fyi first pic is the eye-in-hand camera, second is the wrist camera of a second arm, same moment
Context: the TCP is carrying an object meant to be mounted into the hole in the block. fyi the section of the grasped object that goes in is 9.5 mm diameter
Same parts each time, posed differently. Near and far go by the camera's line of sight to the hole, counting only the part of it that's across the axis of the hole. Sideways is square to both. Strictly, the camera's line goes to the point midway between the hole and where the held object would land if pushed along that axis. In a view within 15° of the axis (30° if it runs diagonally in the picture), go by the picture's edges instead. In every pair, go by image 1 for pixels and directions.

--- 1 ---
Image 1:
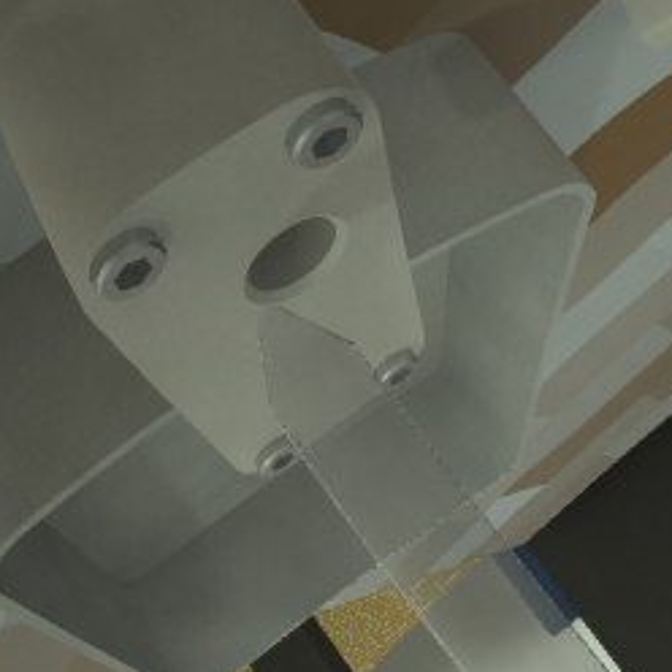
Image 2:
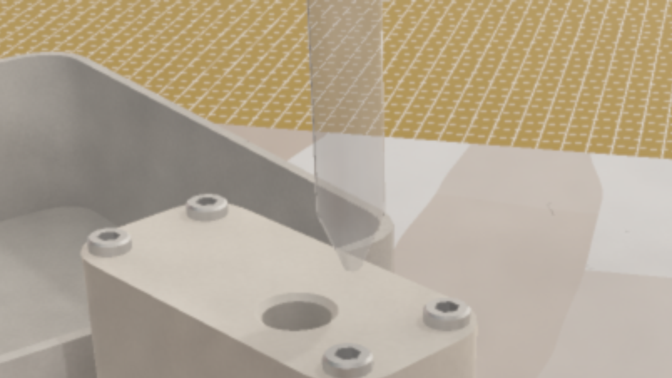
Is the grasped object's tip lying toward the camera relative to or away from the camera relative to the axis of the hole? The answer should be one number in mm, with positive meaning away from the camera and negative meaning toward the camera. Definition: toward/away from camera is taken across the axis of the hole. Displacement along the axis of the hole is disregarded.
-7
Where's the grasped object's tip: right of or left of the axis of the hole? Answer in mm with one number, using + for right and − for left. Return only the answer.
-5
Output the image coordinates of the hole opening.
(296, 261)
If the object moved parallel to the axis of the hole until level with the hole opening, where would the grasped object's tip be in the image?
(235, 261)
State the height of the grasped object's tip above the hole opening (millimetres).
7 mm

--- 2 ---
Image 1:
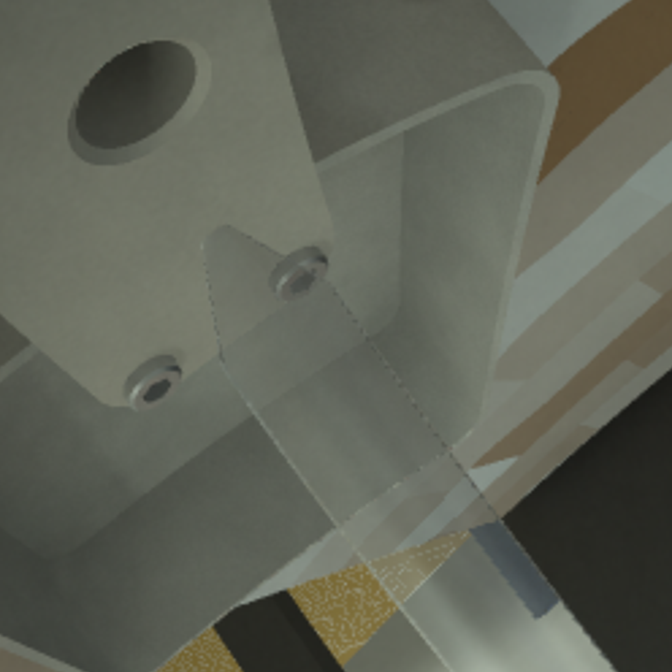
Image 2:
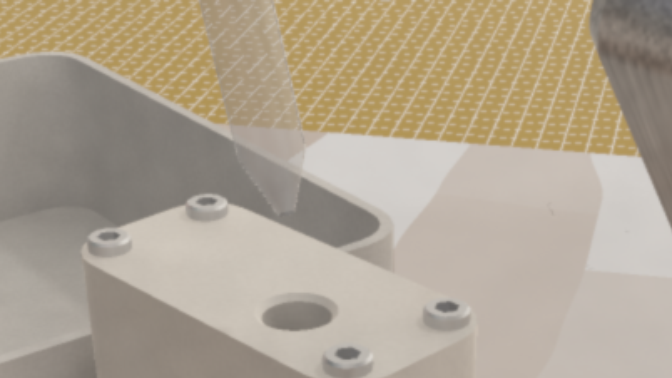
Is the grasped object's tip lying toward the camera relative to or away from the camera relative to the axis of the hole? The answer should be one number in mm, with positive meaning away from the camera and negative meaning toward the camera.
2
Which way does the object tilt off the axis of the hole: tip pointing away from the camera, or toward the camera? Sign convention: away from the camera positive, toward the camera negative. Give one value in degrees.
-14
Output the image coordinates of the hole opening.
(140, 102)
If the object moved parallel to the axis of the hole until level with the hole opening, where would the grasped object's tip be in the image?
(144, 115)
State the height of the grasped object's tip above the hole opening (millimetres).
14 mm

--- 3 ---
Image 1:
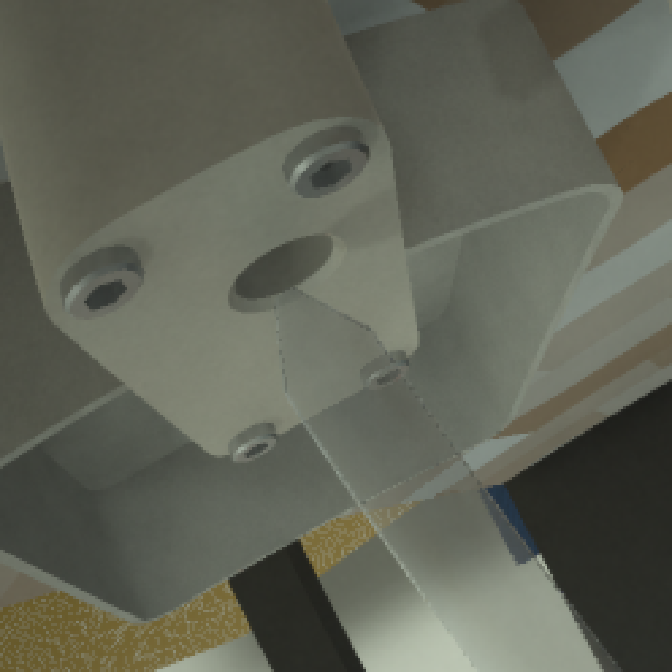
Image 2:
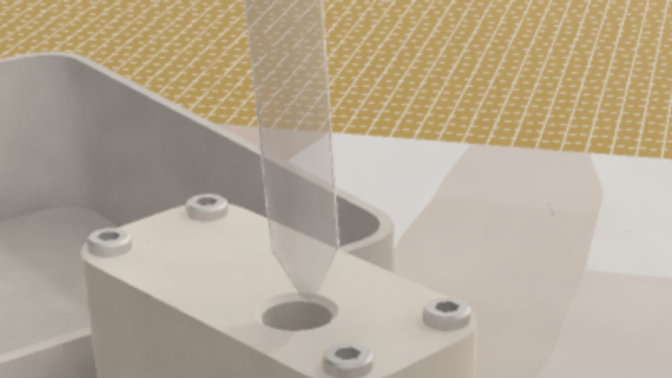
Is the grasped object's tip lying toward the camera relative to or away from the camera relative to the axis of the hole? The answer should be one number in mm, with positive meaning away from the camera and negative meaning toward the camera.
-2
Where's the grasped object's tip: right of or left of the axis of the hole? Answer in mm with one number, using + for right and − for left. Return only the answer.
-1
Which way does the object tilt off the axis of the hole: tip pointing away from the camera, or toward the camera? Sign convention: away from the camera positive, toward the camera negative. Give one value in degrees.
6
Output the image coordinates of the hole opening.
(287, 274)
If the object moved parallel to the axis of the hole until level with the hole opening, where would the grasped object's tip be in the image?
(275, 271)
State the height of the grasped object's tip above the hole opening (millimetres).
3 mm

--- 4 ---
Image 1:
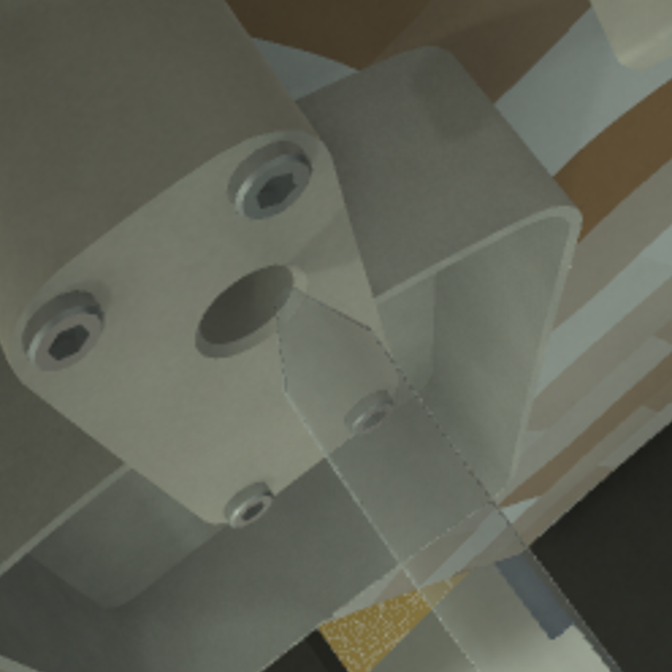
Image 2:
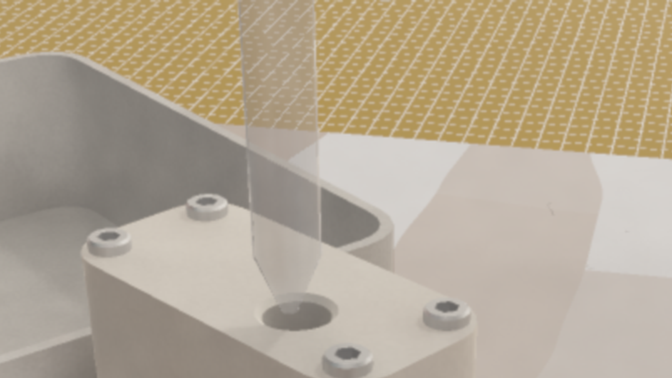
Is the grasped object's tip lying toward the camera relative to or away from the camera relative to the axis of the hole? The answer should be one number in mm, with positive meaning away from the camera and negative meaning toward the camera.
-2
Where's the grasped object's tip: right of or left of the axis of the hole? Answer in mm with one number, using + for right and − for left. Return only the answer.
3
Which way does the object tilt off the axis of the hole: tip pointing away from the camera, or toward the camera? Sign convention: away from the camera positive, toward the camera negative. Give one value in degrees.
0
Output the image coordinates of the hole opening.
(251, 312)
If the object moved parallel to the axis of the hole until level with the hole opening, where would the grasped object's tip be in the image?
(275, 280)
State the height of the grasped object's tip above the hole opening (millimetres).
2 mm

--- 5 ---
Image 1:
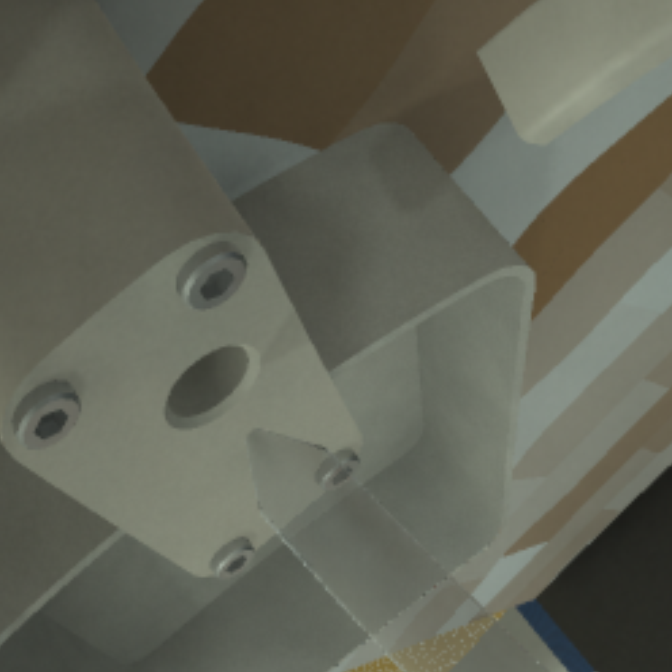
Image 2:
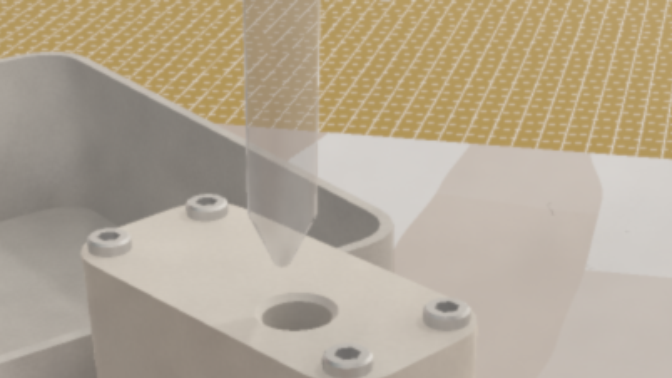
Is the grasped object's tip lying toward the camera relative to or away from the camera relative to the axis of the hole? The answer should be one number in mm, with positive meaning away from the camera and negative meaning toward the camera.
2
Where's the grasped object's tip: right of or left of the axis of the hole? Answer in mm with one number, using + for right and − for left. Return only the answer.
1
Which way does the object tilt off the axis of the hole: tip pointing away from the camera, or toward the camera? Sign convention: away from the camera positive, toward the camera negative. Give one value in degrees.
10
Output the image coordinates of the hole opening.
(212, 387)
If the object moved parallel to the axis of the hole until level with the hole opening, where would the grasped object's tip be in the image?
(223, 390)
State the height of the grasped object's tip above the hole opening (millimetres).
7 mm
